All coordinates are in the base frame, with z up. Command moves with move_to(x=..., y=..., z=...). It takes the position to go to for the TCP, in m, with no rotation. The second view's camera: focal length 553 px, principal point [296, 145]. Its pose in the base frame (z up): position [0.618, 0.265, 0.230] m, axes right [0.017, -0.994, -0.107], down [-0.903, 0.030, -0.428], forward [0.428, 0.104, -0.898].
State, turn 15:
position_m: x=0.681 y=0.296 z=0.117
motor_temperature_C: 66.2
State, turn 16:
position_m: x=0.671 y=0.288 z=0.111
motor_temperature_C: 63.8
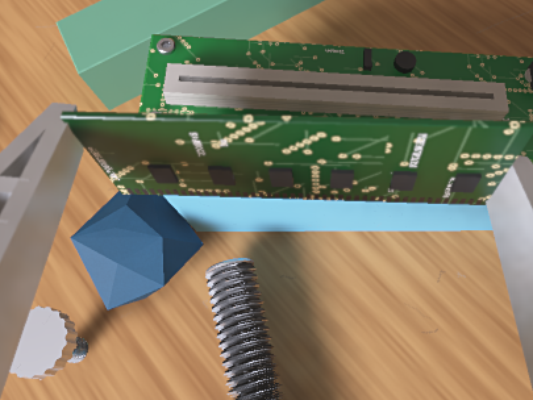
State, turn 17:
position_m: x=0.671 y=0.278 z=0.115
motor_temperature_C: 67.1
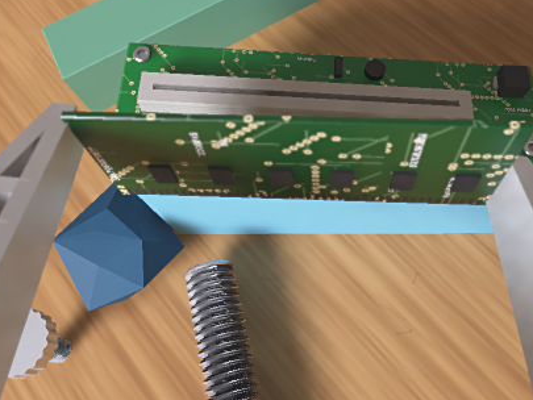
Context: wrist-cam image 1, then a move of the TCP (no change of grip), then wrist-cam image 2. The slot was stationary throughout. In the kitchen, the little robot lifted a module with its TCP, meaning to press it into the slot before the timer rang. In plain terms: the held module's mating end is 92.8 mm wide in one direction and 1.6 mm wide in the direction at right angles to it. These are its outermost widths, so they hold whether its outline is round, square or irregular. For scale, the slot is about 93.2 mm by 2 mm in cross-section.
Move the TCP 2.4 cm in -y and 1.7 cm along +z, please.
move_to(x=0.671, y=0.254, z=0.132)

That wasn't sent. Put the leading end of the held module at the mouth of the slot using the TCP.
move_to(x=0.708, y=0.277, z=0.104)

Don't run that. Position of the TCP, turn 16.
x=0.671 y=0.288 z=0.111

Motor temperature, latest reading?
67.1 C

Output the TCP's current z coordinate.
0.115
